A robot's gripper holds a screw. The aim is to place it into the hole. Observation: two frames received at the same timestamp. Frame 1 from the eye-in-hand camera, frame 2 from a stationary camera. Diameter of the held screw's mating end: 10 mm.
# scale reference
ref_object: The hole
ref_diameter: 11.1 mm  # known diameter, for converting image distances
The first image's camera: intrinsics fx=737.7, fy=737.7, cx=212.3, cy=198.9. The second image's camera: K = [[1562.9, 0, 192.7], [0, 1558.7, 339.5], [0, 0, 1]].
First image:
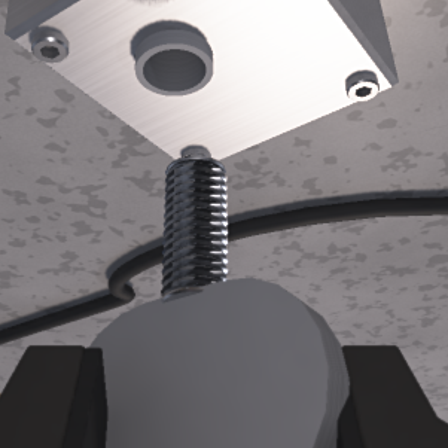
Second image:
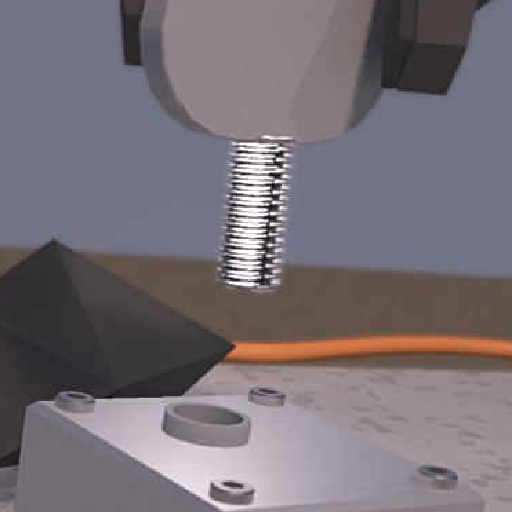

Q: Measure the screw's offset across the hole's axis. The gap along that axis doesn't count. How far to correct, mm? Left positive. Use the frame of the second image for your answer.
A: 3.0 mm
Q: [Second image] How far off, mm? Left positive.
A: -3.0 mm
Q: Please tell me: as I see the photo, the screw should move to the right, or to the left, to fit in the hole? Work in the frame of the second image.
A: To the left
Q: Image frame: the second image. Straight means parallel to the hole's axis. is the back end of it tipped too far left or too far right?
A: left
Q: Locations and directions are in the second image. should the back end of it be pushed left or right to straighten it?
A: right
